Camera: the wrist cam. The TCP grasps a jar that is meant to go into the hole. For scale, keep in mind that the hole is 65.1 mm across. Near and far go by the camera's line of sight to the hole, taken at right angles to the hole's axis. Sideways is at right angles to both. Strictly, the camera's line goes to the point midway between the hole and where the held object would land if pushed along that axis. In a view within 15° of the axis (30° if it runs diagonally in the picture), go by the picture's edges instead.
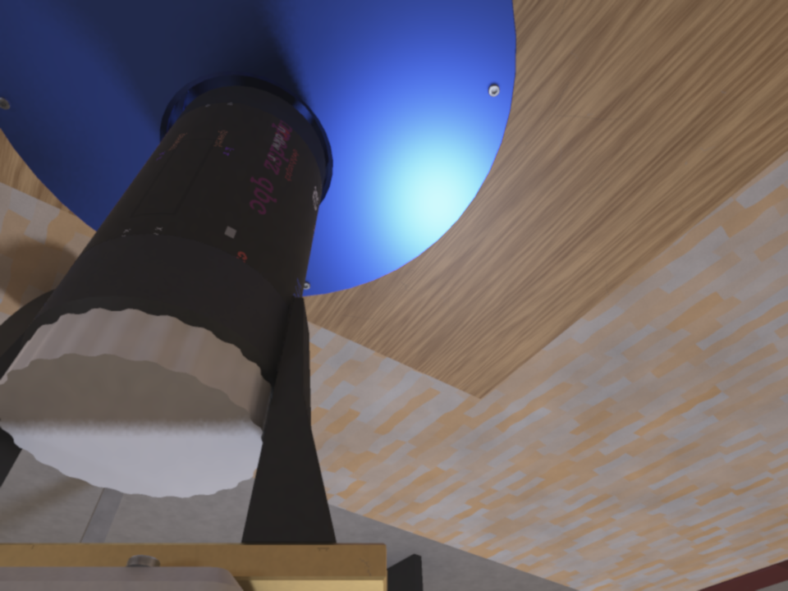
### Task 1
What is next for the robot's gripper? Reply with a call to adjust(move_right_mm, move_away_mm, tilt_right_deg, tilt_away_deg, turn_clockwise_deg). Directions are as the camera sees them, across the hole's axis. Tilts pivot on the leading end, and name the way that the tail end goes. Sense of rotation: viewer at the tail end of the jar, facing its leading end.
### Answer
adjust(-1.2, 1.9, 0, -2, 0)

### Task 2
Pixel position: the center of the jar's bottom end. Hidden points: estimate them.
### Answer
(252, 158)

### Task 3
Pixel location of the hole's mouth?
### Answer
(248, 159)

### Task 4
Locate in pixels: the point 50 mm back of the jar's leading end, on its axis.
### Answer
(222, 230)

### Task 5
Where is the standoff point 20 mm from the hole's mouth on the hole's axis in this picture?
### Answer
(237, 183)

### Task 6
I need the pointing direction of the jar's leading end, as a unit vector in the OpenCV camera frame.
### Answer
[0.00, -0.68, 0.73]

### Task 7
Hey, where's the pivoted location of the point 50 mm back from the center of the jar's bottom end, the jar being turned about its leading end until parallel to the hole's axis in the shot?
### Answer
(223, 226)
